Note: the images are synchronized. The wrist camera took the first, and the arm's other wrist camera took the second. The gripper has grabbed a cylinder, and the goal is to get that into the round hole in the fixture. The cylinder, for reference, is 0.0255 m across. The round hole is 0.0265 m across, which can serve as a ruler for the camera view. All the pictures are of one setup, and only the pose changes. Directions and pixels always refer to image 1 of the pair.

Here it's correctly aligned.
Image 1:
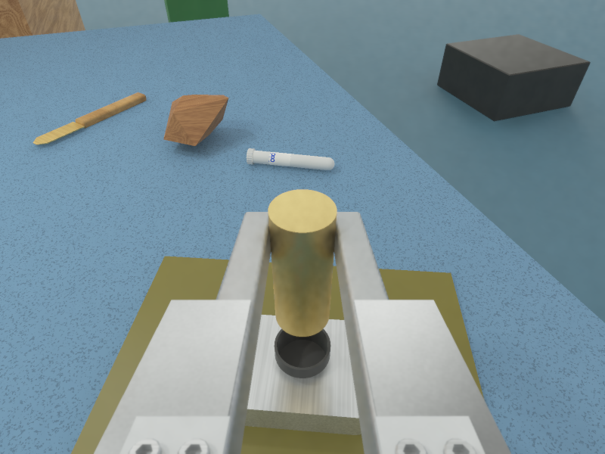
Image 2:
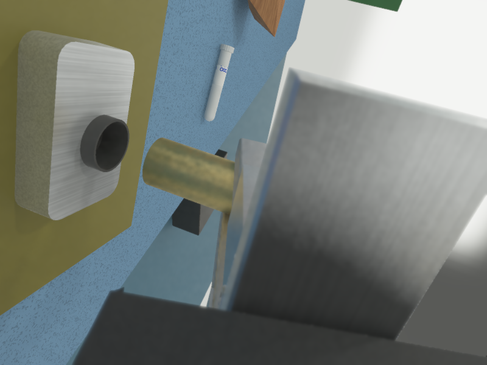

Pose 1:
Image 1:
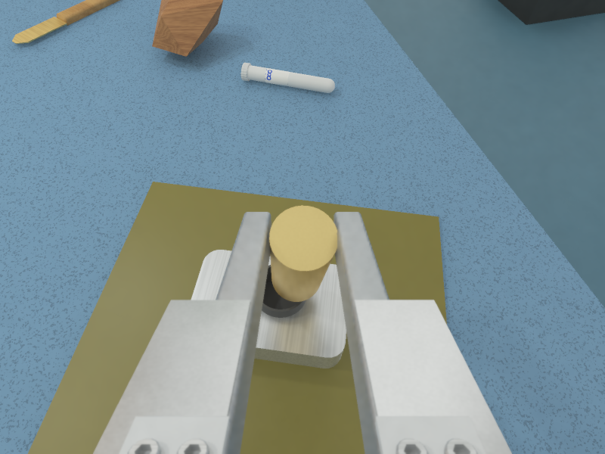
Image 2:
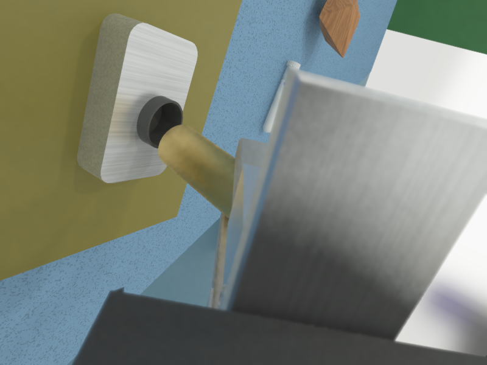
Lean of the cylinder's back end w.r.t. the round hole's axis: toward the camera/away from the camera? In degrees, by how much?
toward, 14.4°

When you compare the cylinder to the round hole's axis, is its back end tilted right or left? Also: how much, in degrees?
right, 1.4°

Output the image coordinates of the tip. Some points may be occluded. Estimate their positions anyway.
(296, 277)

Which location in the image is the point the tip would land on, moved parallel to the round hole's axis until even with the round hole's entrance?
(296, 286)

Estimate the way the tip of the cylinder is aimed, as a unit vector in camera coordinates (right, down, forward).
[-0.06, 0.35, 0.94]
